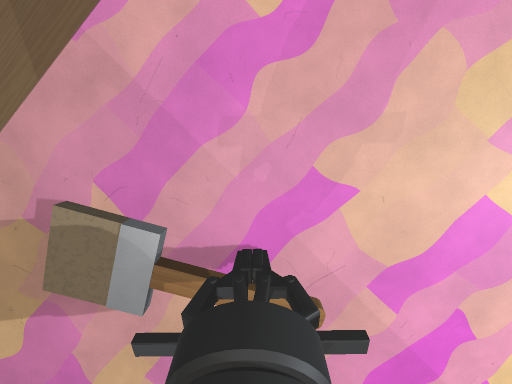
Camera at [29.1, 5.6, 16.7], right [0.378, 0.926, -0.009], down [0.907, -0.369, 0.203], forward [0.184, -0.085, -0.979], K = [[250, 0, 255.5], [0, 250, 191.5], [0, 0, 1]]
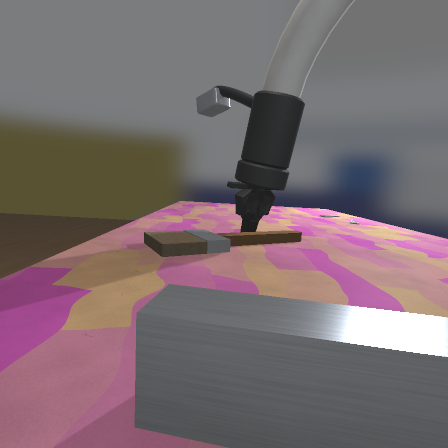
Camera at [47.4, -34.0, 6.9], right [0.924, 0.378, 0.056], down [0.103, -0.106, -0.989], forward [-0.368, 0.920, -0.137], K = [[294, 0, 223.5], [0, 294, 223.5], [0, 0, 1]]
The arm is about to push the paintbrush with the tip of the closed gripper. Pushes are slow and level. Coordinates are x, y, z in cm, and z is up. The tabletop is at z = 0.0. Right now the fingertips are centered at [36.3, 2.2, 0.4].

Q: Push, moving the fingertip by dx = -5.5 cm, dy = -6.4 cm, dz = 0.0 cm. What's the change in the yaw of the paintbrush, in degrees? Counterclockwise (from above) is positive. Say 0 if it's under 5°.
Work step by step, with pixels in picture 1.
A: The push goes from [252, 255] to [134, 219].
In picture 1, it goes mostly left.
The center of mass is at [154, 271].
The push's line passes above the center of mass.
Pushing left, above the center of mass, turns it counterclockwise.
Answer: 18
